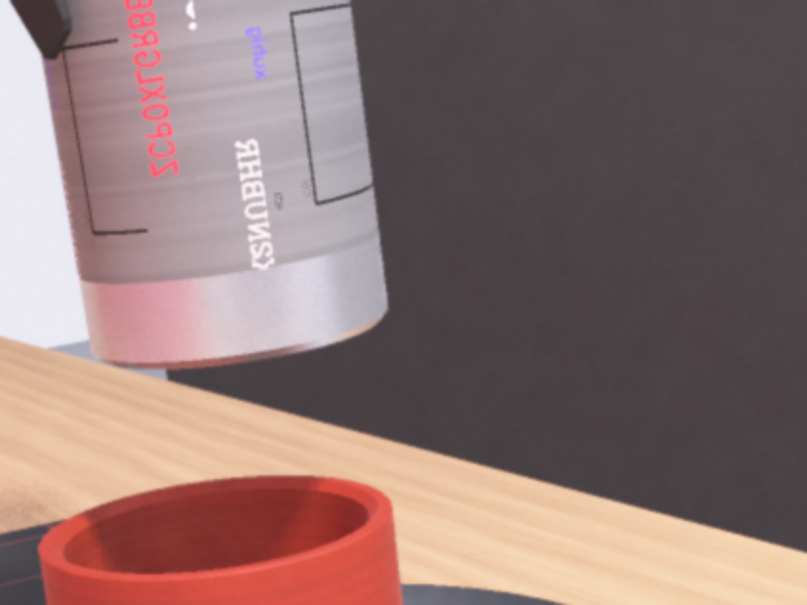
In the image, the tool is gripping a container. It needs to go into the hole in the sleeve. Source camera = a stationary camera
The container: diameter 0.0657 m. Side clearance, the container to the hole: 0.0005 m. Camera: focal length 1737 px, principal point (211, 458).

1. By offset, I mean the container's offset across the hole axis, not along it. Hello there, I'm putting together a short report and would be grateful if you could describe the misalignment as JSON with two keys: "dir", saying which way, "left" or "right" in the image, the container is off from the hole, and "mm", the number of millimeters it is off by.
{"dir": "right", "mm": 10}
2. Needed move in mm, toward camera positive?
15 mm
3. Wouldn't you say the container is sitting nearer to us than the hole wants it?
No
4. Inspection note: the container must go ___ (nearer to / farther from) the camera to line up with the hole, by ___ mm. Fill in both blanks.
Nearer to, 15 mm
